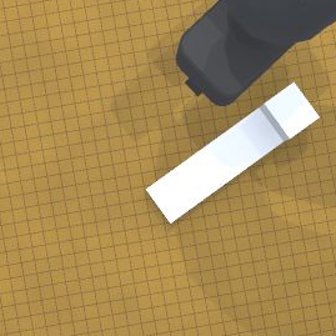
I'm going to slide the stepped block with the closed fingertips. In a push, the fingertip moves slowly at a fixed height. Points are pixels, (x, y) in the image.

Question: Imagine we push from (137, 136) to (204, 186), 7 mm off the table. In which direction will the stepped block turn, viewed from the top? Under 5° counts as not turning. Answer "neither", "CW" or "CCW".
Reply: CCW
